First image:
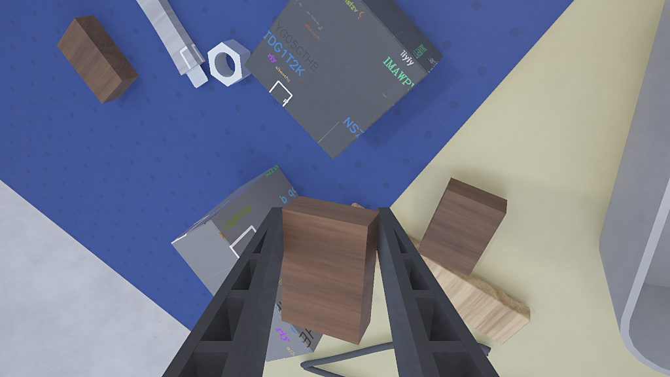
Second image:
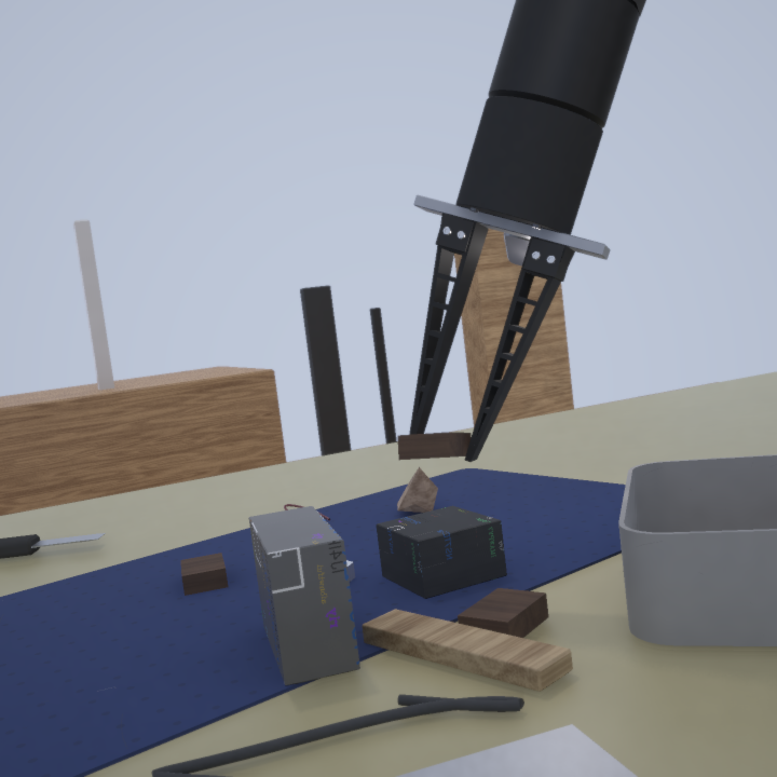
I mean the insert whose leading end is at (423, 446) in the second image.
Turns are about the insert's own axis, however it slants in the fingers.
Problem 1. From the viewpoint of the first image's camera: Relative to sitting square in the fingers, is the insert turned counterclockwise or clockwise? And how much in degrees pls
23° clockwise

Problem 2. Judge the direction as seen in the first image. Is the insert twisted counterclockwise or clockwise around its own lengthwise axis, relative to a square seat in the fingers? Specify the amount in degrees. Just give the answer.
23° clockwise

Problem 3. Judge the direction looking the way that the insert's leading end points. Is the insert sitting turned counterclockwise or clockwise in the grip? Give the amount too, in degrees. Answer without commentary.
23° clockwise

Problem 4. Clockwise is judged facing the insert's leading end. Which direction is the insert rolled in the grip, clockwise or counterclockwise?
Counterclockwise
